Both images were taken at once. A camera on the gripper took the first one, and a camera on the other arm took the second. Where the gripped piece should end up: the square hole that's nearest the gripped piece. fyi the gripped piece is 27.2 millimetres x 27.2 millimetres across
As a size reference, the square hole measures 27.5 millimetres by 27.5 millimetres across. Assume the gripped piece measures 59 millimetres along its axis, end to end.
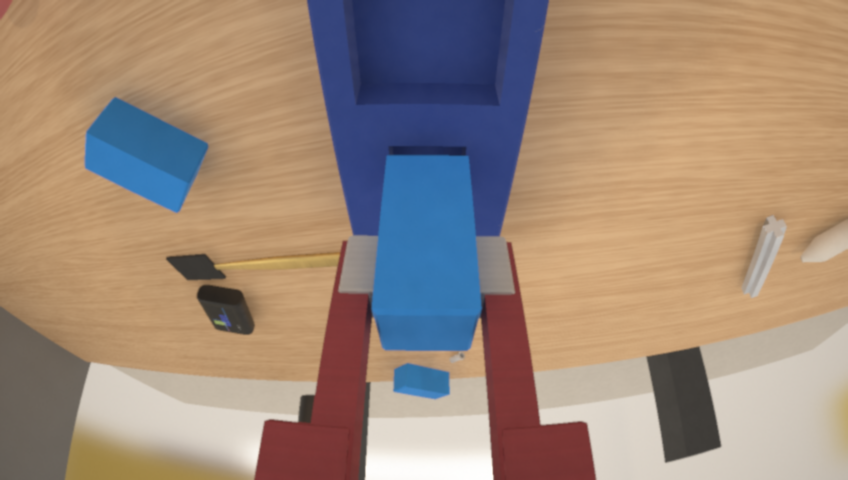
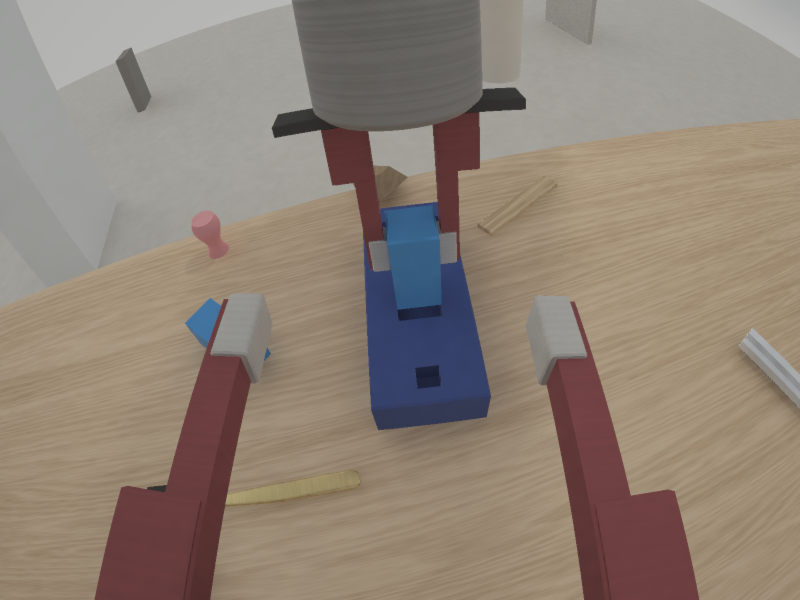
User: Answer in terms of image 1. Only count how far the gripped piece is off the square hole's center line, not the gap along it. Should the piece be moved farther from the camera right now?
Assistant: Yes
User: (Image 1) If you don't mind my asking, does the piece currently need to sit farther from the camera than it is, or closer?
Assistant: farther
